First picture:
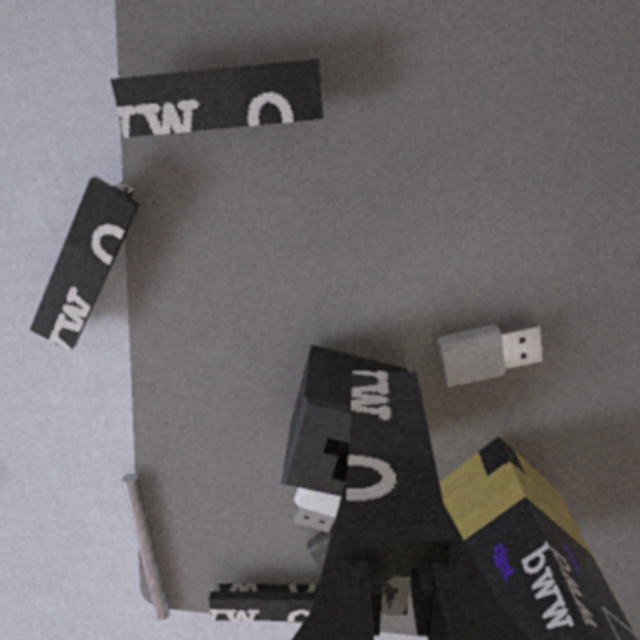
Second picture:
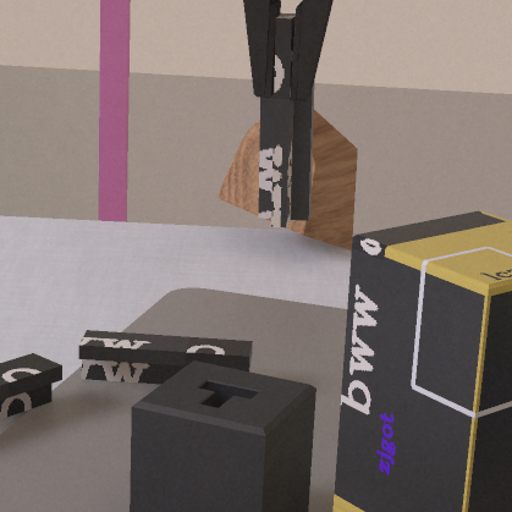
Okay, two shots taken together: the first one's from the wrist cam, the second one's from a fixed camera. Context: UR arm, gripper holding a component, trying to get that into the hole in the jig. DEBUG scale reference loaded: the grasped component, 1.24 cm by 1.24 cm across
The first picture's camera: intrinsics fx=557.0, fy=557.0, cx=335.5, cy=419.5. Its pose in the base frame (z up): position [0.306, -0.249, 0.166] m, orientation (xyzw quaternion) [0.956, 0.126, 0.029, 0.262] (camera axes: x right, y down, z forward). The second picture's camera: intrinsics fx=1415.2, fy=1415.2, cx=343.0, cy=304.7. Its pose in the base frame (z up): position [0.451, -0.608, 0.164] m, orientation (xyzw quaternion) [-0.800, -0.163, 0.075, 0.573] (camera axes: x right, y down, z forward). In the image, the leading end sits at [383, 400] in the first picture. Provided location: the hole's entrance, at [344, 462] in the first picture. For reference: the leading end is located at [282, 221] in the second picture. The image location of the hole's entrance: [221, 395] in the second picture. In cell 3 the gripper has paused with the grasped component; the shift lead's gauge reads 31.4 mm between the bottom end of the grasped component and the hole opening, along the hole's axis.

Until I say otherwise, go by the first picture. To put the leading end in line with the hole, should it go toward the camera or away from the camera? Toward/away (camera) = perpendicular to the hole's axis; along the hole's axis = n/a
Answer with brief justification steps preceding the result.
The first picture: leading end at [383, 400], hole at [344, 462]
The second picture: leading end at [282, 221], hole at [221, 395]
Let g be the gap along the axis, d the offset away from the first picture's camera, and s the offset to the right in the first picture
s ≈ 9.8 mm
In the first picture it looks -12.4 mm out along the axis: 0.57 g + 0.82 d - 0.04 s = -12.4
In the second picture it looks 42.9 mm out along the axis: 0.92 g - 0.39 d - 0.04 s = 42.9
Solving: g = 31.6 mm, d = -36.6 mm
=> away
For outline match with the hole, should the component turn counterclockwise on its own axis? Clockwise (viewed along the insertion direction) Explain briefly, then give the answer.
Across its leading end, its midline runs from [352, 399] to [414, 400]
Matched to the hole, that would run from [353, 392] to [413, 408]
So it's rolled about 15° counterclockwise
=> no
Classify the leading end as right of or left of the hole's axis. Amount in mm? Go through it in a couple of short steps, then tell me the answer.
Leading end at [383, 400], hole at [344, 462]
Gap along the axis ≈ 31.4 mm
Pushed straight in, it lands at [375, 339]
Its miss has a component of 36.9 px right
Scale that way ≈ 3.77 px/mm
Offset = 36.9 / 3.77 = 9.8 mm
=> 9.8 mm right
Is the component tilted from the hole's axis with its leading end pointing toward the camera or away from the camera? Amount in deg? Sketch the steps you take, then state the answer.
If it were straight, the component would be seen about 29° from end-on
It's seen about 26° from end-on
Its tail end leans 29 - 26 = 3° toward the camera, so its leading end points away from the camera
=> 3° away
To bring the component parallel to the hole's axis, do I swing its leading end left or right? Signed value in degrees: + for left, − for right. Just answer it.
+2
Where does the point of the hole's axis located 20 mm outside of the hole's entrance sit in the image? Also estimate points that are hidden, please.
[345, 508]
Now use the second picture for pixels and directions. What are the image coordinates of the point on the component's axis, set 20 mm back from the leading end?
[284, 140]
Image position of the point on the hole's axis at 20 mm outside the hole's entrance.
[224, 312]
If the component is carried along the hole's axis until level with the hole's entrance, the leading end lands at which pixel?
[275, 341]
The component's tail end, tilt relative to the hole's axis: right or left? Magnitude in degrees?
2° left
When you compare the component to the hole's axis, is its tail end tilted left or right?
left
